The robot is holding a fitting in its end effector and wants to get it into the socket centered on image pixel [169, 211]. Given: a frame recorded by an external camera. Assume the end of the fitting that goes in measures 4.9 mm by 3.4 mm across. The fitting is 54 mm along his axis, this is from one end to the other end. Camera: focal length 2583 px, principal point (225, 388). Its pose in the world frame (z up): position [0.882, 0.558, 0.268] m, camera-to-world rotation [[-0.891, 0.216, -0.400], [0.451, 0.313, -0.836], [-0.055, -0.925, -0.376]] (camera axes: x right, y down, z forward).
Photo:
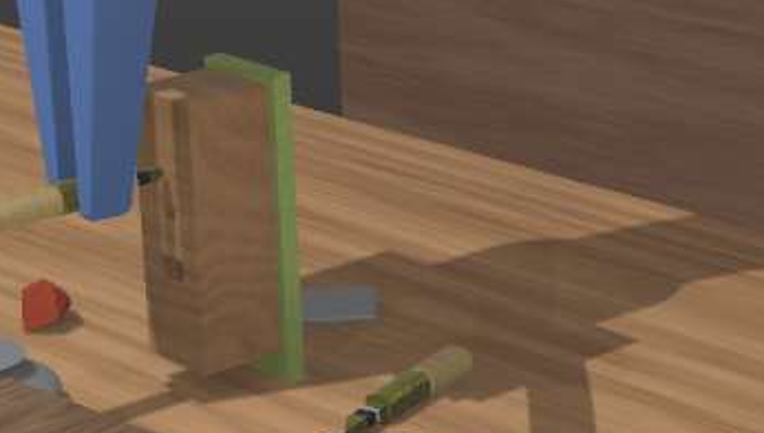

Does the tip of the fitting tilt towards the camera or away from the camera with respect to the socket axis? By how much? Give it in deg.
0.6° towards

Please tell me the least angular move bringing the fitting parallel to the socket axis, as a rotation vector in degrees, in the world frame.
[0, 0, 1]

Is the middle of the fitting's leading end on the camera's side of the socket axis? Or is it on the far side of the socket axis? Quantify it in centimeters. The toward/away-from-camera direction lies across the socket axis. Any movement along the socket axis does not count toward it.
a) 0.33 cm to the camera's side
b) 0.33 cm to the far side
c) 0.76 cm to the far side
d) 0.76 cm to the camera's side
a

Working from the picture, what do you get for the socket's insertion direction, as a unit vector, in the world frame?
[-0.99, -0.17, 0.00]

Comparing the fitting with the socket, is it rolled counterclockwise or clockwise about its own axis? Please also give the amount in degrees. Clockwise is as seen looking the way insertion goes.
Unclear from this view: somewhere between 27.0° clockwise and 26.0° counterclockwise. I'd look again from closer, or from another side.

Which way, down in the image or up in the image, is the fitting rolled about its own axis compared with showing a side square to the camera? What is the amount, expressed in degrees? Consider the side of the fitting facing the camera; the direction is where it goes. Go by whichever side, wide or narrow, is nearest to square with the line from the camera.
Unclear from this view: somewhere between 6.0° up and 46.0° down. A closer look or another angle would help.

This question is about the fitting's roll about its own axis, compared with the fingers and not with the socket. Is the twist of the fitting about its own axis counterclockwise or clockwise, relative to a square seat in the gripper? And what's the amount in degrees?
Can't tell exactly from this view: probably between 9.0° clockwise and 44.0° counterclockwise. A closer look or another angle would help.
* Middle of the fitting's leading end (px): (161, 172)
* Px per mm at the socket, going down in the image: 3.8
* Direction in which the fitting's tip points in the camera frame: [0.81, -0.26, 0.52]
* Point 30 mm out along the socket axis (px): (76, 237)
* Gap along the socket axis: 0.14 cm
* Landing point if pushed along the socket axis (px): (165, 171)
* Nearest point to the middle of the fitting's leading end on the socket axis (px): (165, 212)
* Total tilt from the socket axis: 0.7°
